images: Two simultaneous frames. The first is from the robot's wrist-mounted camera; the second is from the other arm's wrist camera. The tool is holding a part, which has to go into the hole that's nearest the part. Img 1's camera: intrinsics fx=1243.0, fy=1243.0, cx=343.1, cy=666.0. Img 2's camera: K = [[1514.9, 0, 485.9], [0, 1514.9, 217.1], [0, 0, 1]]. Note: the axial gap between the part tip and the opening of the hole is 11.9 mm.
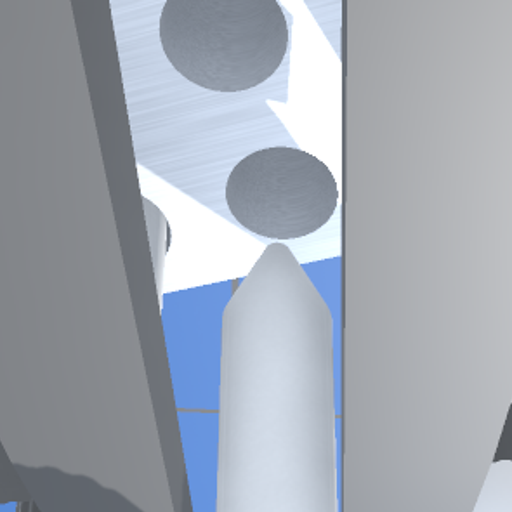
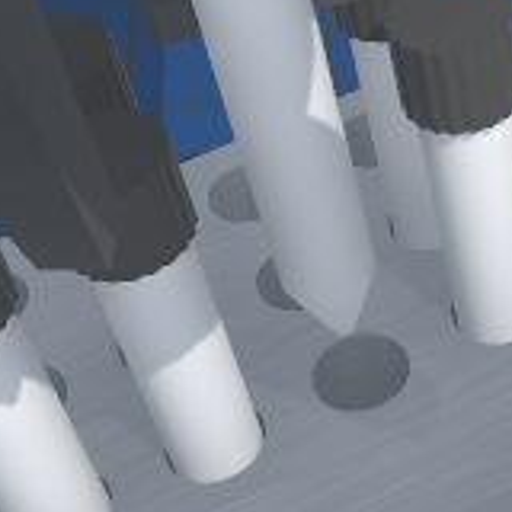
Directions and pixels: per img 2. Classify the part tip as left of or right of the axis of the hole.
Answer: left

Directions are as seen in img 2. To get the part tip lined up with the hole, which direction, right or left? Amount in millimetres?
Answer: right, 0.7 mm

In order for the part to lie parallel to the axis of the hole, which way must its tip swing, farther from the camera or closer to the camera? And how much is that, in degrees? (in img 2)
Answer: 0 degrees

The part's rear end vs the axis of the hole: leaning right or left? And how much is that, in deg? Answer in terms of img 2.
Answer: 0 degrees
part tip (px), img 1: [277, 252]
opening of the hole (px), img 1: [282, 194]
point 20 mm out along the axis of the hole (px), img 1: [282, 293]
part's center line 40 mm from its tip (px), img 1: [277, 475]
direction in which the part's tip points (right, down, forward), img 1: [-0.03, -0.87, 0.49]
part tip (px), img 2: [343, 326]
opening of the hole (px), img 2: [360, 371]
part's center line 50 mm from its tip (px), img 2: [277, 87]
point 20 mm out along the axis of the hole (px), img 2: [338, 290]
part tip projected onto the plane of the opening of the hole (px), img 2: [357, 373]
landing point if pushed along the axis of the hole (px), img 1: [277, 195]

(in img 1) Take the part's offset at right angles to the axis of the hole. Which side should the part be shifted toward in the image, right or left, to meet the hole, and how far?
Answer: Right, 0.7 mm

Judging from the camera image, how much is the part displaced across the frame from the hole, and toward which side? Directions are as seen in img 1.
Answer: 0.7 mm toward the left

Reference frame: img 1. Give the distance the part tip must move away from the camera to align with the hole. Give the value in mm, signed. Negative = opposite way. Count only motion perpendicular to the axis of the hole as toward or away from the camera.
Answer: -0.2
